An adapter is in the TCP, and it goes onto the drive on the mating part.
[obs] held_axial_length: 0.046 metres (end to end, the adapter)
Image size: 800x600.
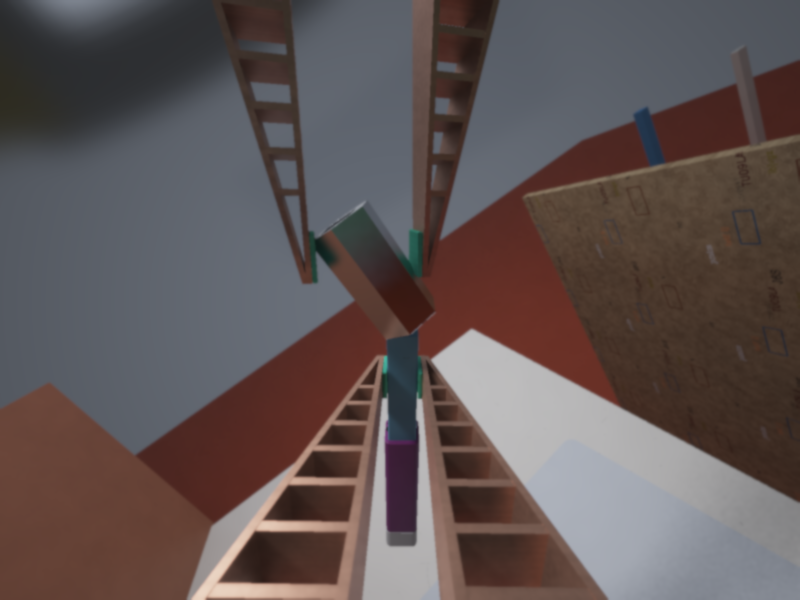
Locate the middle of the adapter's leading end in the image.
(410, 318)

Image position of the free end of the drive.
(402, 329)

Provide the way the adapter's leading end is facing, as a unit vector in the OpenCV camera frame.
[0.55, 0.76, 0.34]

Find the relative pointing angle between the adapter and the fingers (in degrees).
34°

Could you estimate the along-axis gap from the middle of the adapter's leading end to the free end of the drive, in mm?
6.5 mm

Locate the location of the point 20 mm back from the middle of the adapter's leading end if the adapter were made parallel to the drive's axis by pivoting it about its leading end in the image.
(411, 269)

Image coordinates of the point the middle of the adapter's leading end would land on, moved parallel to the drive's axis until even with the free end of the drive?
(410, 333)

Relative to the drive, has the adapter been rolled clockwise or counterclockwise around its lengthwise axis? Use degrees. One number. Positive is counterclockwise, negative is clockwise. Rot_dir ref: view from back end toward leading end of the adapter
-3

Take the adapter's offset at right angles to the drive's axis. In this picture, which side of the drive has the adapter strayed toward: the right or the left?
It has strayed toward the right.

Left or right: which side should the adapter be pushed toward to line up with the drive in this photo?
left

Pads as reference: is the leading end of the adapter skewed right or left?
right

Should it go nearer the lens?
No

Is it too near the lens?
Yes
